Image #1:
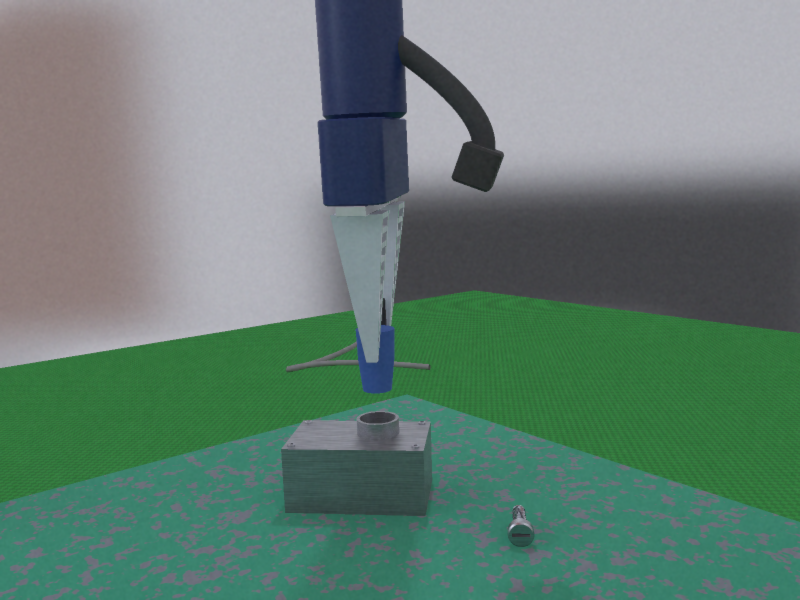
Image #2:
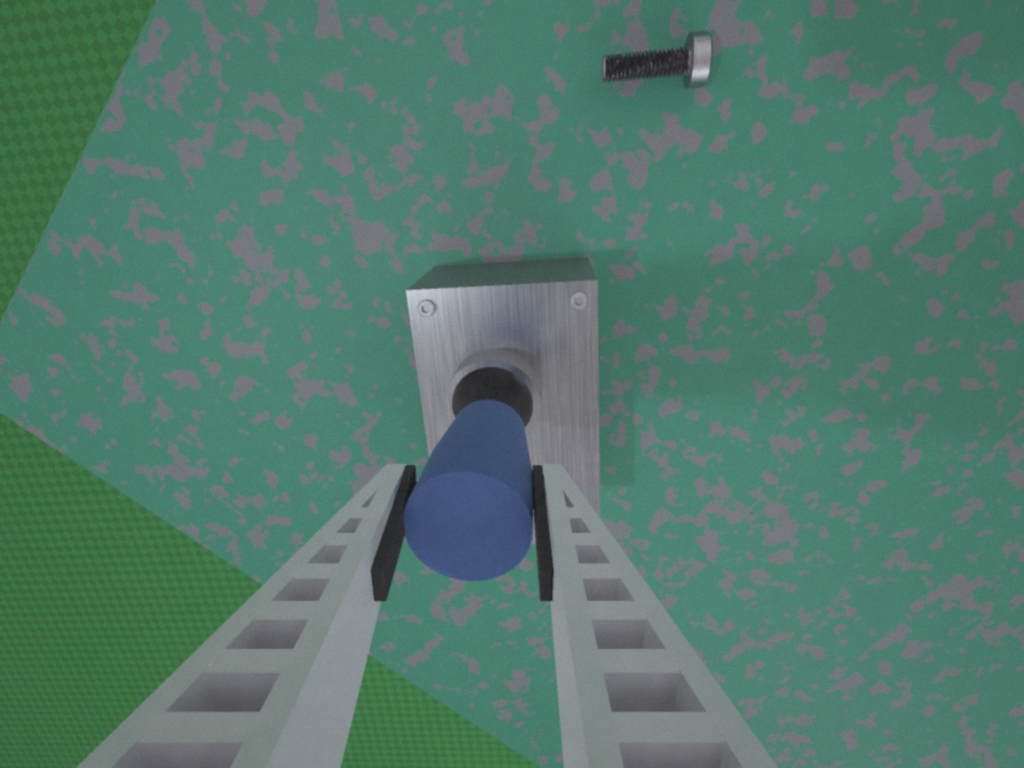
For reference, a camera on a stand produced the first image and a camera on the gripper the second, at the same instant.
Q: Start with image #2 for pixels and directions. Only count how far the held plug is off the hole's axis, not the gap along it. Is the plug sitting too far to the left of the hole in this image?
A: No
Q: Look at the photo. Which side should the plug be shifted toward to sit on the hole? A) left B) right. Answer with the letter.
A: A
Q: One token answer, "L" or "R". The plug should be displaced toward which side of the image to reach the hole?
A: L
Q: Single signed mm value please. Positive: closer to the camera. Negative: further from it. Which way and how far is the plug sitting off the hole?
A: 1
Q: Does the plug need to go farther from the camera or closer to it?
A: Farther from the camera, by 1 mm.
